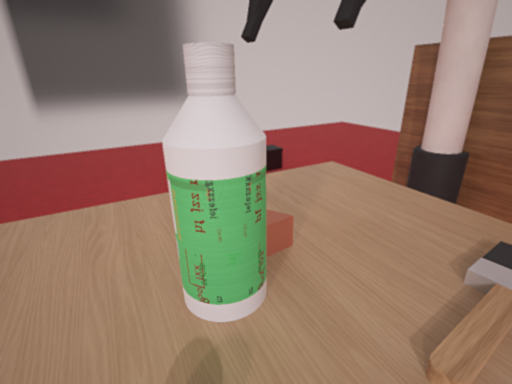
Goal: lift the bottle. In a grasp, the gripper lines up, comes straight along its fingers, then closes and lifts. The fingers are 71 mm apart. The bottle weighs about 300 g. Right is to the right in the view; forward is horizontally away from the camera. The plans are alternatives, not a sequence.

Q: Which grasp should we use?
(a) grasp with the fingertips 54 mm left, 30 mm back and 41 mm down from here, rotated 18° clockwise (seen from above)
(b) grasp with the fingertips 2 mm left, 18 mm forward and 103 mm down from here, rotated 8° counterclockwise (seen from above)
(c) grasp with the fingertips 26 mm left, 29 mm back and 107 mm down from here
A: (a)

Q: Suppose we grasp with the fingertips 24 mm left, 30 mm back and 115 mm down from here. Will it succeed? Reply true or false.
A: false

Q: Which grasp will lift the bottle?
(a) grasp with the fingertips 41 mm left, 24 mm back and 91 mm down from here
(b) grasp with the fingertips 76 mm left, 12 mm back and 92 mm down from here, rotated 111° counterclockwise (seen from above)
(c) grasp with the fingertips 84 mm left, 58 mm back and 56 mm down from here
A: (a)

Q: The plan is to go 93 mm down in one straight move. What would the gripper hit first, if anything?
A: Nothing

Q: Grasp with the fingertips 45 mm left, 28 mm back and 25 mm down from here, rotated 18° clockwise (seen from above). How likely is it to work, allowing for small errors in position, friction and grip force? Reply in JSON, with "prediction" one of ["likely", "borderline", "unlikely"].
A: {"prediction": "likely"}
